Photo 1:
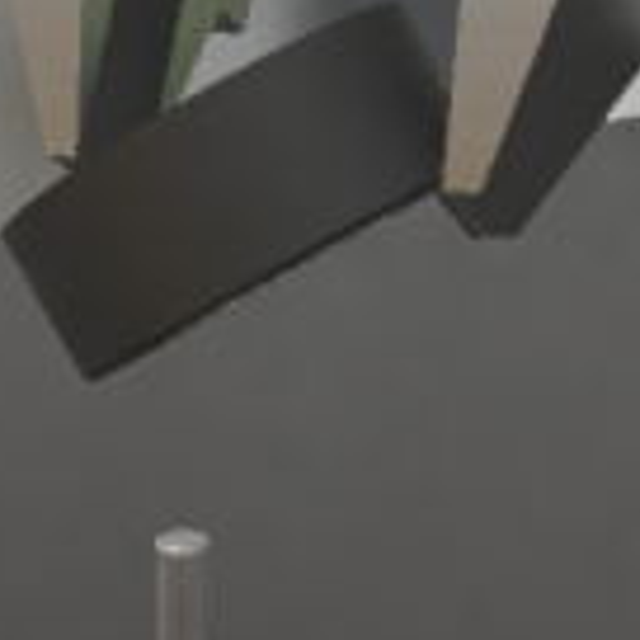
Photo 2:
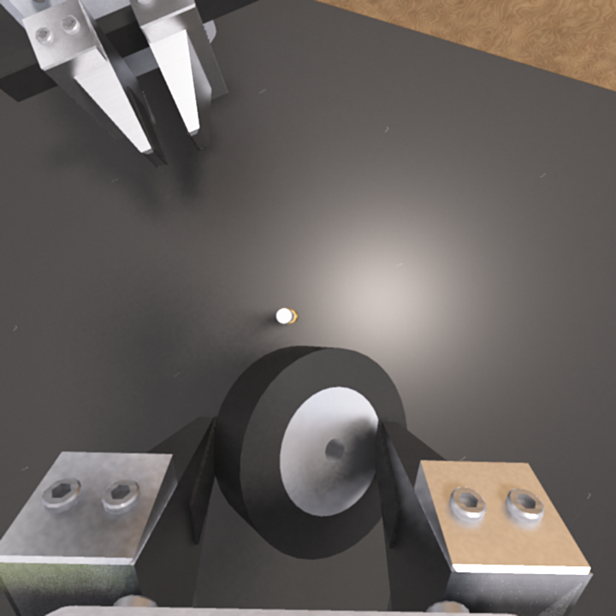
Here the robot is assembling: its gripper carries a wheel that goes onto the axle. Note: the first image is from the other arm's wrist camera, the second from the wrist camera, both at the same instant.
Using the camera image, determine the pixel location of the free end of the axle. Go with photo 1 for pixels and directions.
x=182, y=538
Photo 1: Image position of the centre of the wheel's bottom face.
x=285, y=274
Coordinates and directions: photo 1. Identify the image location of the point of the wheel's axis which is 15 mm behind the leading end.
x=209, y=136
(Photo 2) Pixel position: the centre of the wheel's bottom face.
x=296, y=434
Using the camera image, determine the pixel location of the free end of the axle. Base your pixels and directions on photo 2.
x=284, y=315
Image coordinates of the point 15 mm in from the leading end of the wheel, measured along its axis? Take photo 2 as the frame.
x=331, y=448
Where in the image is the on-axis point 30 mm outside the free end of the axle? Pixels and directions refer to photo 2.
x=278, y=315
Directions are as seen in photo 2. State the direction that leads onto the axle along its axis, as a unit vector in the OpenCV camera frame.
[-0.02, 0.02, 1.00]
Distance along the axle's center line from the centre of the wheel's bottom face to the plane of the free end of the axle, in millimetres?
16.7 mm
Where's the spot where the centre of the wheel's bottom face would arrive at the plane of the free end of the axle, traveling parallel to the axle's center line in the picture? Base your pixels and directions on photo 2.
x=297, y=417
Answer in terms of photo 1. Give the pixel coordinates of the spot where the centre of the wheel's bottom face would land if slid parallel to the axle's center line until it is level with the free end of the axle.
x=285, y=437
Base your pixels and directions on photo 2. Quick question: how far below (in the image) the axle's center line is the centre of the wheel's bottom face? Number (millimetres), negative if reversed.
30.0
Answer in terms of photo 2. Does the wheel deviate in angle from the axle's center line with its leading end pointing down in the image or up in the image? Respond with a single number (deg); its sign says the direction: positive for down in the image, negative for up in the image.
1
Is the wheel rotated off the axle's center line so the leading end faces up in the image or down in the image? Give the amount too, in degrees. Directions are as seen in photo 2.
down, 1 degree
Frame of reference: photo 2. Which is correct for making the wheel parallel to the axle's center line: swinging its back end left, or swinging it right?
left
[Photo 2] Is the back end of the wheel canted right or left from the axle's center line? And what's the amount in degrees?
right, 32 degrees
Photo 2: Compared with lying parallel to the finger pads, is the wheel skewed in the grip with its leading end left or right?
left
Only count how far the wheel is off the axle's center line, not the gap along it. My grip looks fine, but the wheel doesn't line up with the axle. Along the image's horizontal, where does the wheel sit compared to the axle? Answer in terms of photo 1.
To the right of it.
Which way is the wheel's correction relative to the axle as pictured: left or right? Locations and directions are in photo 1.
Left
